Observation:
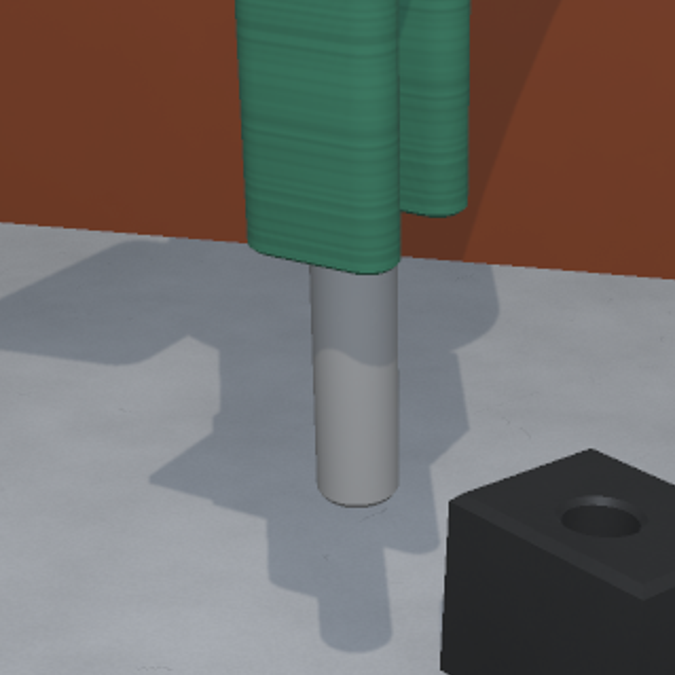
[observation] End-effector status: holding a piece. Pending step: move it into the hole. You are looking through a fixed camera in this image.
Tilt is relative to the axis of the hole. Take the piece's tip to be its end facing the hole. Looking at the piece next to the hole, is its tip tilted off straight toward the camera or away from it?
Its tip is tilted off away from the camera.

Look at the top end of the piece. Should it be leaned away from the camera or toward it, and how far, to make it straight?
Away from the camera, 7 degrees

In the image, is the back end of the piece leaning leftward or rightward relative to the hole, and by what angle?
Leftward, 2°

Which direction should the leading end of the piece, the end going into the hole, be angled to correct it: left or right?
left

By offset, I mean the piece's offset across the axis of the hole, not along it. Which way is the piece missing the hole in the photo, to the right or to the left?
It's missing it to the left.

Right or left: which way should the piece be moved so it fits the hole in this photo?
right

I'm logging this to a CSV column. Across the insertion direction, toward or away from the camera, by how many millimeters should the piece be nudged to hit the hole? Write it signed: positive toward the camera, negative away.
-18.2
